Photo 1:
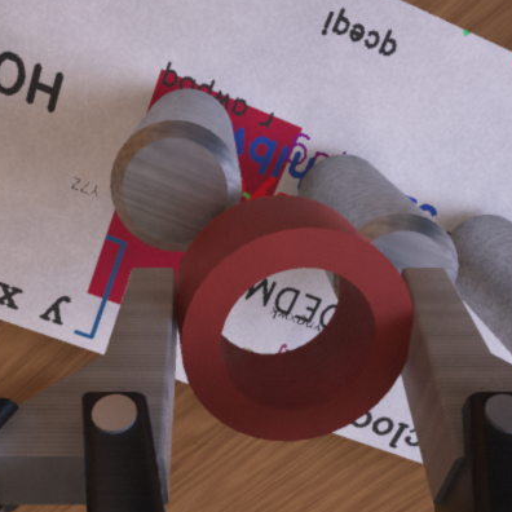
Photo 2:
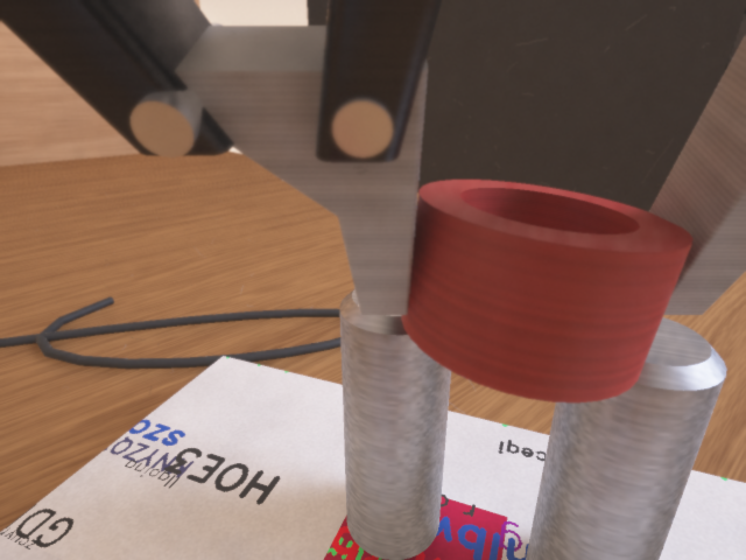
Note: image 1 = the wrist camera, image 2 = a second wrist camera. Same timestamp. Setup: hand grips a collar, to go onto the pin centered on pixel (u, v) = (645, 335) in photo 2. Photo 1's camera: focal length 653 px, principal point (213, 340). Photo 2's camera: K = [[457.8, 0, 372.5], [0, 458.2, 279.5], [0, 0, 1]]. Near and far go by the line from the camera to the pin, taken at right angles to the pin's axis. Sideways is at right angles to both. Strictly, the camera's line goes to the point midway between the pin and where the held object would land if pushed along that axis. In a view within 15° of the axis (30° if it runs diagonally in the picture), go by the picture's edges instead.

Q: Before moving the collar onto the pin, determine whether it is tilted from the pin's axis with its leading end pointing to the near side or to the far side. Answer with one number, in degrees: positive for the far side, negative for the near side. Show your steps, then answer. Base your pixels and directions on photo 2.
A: If it were straight, the collar would be seen about 62° from end-on
It's seen about 64° from end-on
Its rear end leans 64 - 62 = 2° to the far side, so its leading end points to the near side
Answer: -2
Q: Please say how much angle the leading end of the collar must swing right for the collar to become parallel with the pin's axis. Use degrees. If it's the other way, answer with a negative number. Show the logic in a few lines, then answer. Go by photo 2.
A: Leading end at (513, 331)
10 mm back along its center line: (532, 259)
If it were straight, that would be at (523, 258)
The difference has a component of 7.9 px right
At about 8.64 px/mm, that's 7.9 / 8.64 = 0.9 mm
Its rear end leans asin(0.9 / 10) = 5° that way, so its leading end points left
Answer: 5
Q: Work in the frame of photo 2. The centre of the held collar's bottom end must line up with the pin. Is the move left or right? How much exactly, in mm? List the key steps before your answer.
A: Leading end at (513, 331), pin at (645, 335)
Gap along the axis ≈ 1.7 mm
Pushed straight on, it lands at (512, 342)
Its miss has a component of 129.7 px left
Scale that way ≈ 8.33 px/mm
Offset = 129.7 / 8.33 = 15.6 mm
Answer: right, 15.6 mm
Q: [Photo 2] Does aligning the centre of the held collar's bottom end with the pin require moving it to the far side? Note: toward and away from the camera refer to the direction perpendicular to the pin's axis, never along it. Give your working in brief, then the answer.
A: Photo 2: leading end at (513, 331), pin at (645, 335)
Photo 1: leading end at (274, 294), pin at (398, 279)
Let g be the gap along the axis, d the offset away from photo 2's camera, and s the offset to the right in photo 2
s ≈ -15.6 mm
In photo 2 it looks -3.6 mm out along the axis: 0.9 g + 0.43 d + 0.05 s = -3.6
In photo 1 it looks -15.5 mm across the axis (right is positive): 0.92 d + 0.4 s = -15.5
Solving: g = 1.7 mm, d = -10.1 mm
Answer: yes
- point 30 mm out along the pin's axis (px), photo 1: (470, 378)
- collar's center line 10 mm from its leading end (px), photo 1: (288, 321)
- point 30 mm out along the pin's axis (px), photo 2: (710, 94)
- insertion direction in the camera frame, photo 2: [0.00, 0.92, 0.40]
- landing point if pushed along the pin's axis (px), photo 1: (273, 289)
